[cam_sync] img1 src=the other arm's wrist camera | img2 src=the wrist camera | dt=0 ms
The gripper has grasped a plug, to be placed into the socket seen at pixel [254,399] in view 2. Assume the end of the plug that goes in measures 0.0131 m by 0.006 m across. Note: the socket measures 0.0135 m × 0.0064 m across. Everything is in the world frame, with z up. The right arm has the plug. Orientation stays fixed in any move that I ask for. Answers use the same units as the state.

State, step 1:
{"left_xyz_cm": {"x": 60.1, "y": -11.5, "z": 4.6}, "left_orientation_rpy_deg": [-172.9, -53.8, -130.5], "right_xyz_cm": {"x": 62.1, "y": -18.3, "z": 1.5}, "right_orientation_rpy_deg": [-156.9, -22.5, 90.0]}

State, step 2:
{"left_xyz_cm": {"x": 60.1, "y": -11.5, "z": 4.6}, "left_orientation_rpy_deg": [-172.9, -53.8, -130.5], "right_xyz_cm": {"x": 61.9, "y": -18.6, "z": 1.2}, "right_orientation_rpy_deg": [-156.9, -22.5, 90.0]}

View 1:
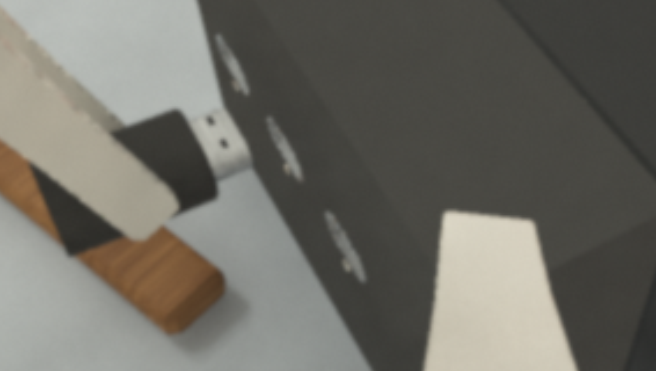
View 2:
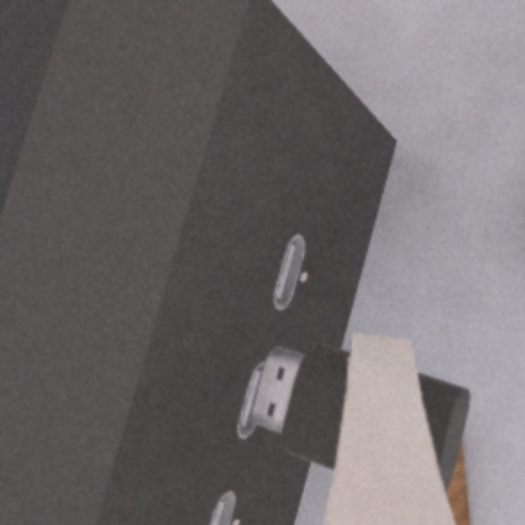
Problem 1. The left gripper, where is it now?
{"x": 60.1, "y": -11.5, "z": 4.6}

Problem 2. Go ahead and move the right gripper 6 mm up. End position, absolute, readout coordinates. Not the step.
{"x": 61.9, "y": -18.6, "z": 1.8}

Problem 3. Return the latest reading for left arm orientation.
[-172.9, -53.8, -130.5]
